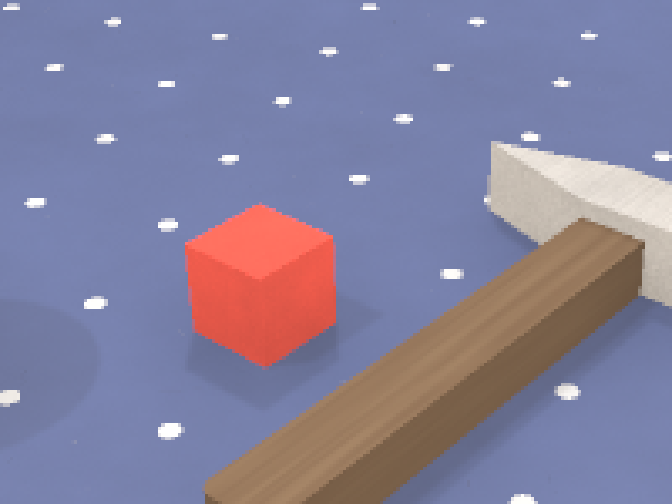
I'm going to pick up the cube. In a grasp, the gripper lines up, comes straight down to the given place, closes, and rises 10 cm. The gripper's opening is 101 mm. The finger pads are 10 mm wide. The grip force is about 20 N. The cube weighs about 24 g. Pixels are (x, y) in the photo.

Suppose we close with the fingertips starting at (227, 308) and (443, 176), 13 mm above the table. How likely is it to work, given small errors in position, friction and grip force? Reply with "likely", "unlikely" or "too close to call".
too close to call
